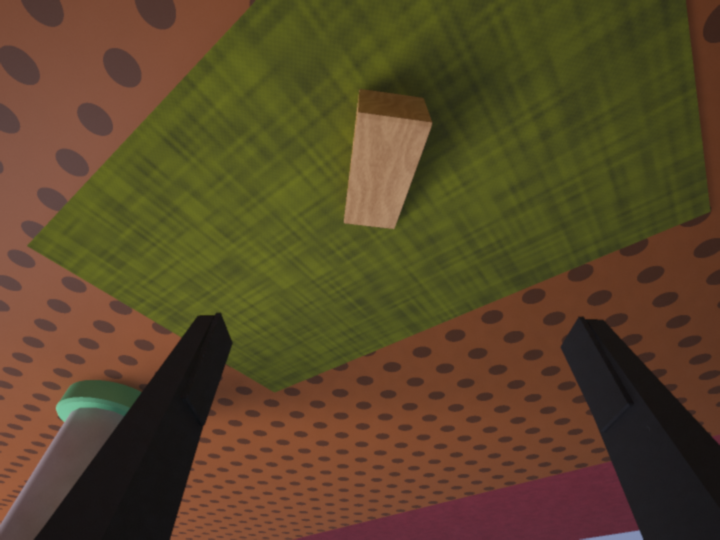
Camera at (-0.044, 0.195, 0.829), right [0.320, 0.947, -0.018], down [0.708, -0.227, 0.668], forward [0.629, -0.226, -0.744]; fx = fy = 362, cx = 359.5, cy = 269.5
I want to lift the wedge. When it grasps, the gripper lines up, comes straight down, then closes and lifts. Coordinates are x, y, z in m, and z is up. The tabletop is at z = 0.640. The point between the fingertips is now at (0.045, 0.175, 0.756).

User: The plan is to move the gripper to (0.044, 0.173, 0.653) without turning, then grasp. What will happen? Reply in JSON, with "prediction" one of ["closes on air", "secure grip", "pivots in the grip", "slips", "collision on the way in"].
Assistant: {"prediction": "secure grip"}
